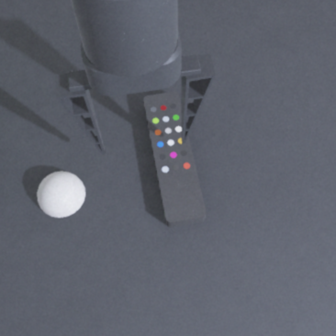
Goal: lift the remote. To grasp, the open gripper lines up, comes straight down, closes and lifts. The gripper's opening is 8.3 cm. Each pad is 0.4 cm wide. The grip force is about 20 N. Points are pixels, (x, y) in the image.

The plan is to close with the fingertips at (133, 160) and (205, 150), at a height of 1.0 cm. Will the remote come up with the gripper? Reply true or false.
true
